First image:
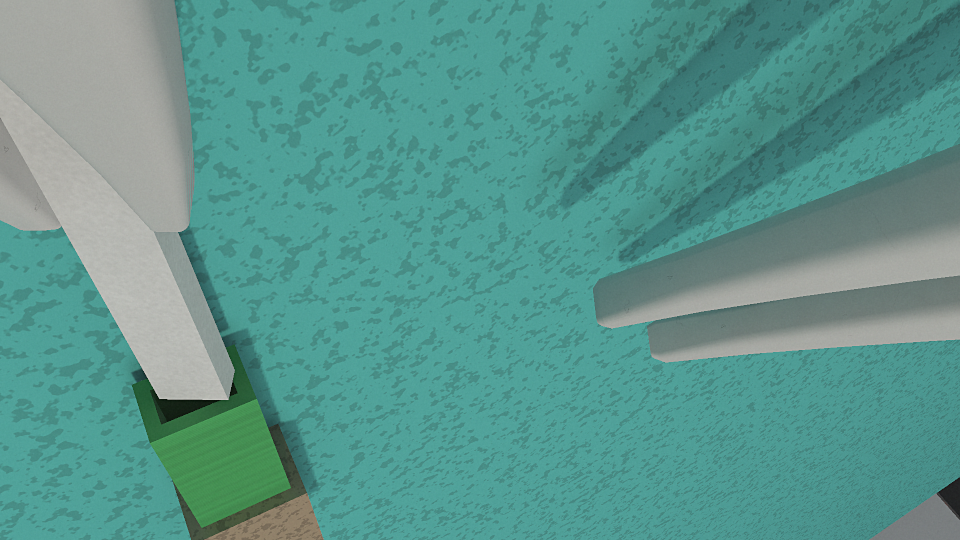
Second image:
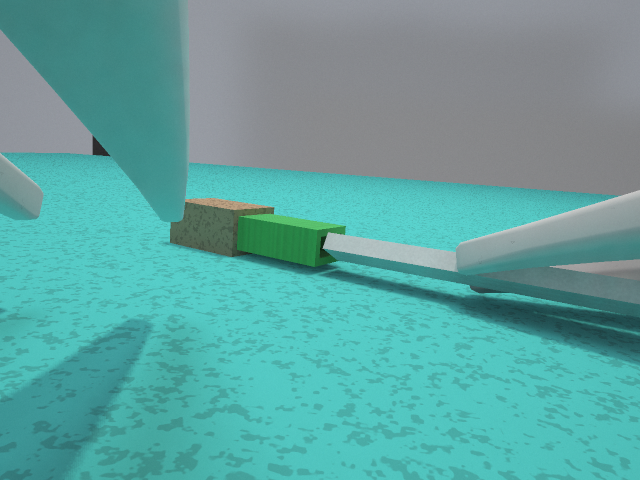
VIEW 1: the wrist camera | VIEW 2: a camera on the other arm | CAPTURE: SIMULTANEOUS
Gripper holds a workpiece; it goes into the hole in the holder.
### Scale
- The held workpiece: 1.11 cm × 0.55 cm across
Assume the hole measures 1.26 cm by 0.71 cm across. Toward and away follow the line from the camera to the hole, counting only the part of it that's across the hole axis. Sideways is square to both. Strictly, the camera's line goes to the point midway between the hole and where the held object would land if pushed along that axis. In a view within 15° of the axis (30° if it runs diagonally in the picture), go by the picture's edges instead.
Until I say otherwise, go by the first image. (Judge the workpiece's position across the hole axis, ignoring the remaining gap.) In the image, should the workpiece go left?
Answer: Yes

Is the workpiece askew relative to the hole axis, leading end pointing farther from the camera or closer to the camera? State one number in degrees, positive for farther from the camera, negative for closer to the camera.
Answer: 1

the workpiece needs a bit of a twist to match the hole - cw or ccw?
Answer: ccw

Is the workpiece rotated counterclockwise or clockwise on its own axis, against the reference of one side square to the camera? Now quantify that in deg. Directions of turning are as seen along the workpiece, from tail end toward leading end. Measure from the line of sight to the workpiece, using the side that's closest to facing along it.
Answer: Clockwise, 33°

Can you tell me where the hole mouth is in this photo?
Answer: (193, 391)

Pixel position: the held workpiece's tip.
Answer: (197, 384)

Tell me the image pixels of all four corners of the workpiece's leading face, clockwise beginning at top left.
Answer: (167, 369), (234, 370), (228, 400), (159, 399)

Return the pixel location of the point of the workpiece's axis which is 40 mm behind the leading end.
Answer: (119, 224)

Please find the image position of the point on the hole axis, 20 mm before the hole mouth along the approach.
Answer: (159, 321)

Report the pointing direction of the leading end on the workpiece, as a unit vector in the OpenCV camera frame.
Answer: [0.00, 0.61, 0.79]

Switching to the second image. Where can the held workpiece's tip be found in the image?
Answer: (333, 246)

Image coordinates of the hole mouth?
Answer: (330, 245)

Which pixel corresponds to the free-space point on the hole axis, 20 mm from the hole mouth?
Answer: (385, 256)

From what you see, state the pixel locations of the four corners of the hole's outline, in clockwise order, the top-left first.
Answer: (321, 236), (341, 233), (339, 253), (319, 258)

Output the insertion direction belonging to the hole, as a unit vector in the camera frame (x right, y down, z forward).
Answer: [-0.82, -0.15, 0.55]

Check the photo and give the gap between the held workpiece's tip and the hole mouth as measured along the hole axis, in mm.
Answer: 1.5 mm

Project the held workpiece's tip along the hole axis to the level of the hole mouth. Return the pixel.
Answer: (329, 245)

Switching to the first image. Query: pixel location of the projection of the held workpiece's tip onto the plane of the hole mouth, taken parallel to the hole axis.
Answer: (199, 389)

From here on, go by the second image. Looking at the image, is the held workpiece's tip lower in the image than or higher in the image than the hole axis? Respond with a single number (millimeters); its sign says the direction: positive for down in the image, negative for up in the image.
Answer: 0.2
